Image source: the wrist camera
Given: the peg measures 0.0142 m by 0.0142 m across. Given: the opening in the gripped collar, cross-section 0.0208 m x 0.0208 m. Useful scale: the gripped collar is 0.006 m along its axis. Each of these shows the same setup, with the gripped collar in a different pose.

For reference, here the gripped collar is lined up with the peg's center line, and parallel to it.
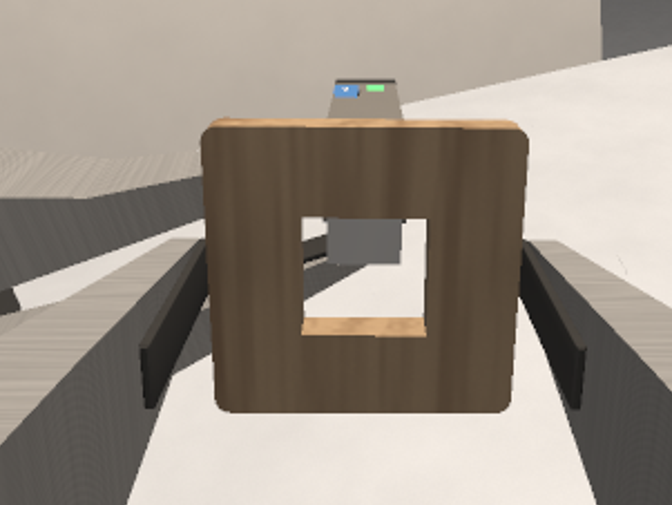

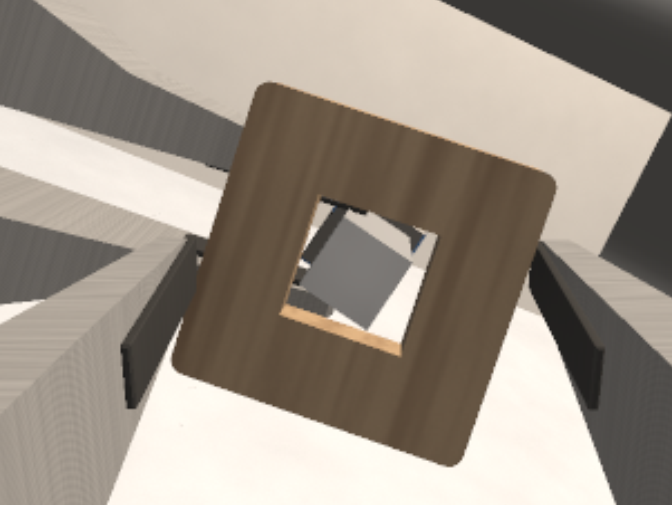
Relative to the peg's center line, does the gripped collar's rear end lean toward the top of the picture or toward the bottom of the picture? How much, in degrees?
Down, 3 degrees
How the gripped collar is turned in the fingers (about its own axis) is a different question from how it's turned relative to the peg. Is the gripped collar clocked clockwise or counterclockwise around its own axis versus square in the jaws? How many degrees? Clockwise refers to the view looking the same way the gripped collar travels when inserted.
Clockwise, 18 degrees
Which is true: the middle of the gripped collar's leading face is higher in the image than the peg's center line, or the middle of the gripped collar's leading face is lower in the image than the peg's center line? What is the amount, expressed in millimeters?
Higher, 1.5 mm
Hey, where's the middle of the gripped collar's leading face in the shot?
(362, 266)
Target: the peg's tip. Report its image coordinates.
(355, 273)
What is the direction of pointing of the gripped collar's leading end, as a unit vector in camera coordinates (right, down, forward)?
[0.05, -0.05, 1.00]

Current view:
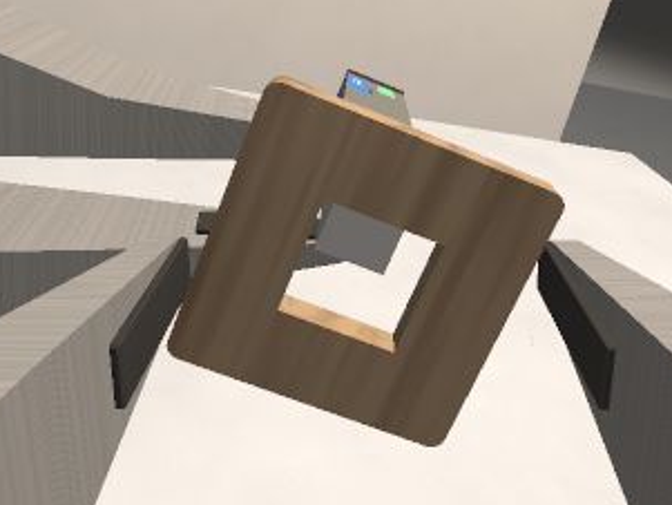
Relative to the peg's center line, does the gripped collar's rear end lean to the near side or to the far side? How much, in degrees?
0 degrees
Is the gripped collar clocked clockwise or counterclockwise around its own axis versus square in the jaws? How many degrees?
Clockwise, 22 degrees
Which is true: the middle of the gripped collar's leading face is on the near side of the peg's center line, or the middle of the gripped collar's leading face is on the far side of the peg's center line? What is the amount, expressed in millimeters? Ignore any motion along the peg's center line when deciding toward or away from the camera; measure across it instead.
Far side, 0.9 mm
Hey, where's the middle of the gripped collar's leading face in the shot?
(360, 262)
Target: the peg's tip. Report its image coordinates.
(363, 230)
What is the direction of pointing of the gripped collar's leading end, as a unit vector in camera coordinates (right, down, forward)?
[-0.01, -0.25, 0.97]

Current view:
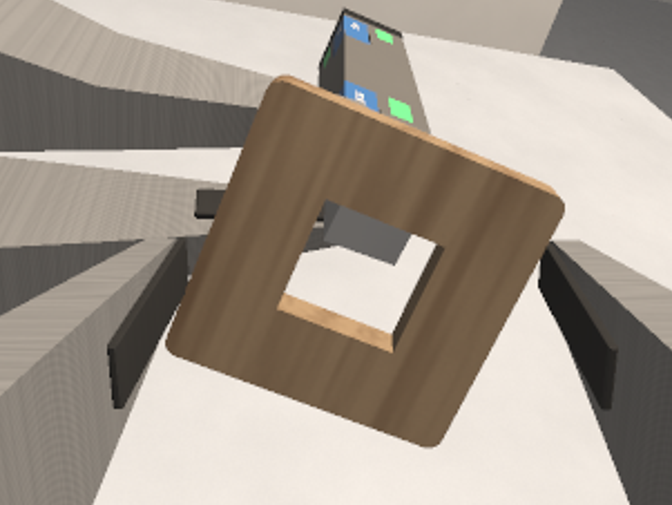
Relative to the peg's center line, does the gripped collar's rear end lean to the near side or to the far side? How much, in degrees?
Near side, 9 degrees
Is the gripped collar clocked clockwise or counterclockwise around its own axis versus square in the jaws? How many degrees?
Clockwise, 23 degrees
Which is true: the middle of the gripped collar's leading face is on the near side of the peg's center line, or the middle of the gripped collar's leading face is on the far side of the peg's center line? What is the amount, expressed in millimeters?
Far side, 3.6 mm
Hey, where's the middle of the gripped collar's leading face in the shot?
(360, 262)
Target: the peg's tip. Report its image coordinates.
(375, 222)
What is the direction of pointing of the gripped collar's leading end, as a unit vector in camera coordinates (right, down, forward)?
[-0.01, -0.25, 0.97]
